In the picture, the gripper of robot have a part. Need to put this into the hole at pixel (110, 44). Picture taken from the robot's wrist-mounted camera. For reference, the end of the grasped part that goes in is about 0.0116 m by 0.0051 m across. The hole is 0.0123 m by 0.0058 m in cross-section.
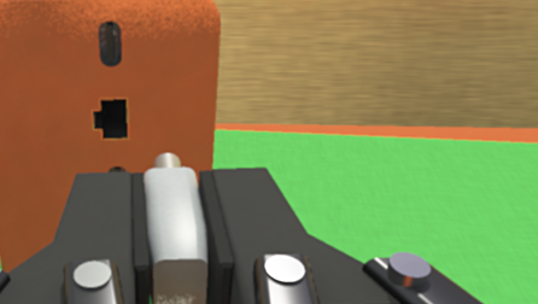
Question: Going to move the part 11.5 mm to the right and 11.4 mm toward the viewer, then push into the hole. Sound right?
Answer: Not yet. That move goes the wrong way. Move the part 11.5 mm to the left and 11.4 mm toward the viewer. Then push it straight in.
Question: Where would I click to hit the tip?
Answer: (166, 178)
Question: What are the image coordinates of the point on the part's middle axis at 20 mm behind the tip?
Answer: (174, 244)
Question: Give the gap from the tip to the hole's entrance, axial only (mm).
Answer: 46.4
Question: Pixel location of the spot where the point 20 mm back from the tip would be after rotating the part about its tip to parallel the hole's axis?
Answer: (174, 244)
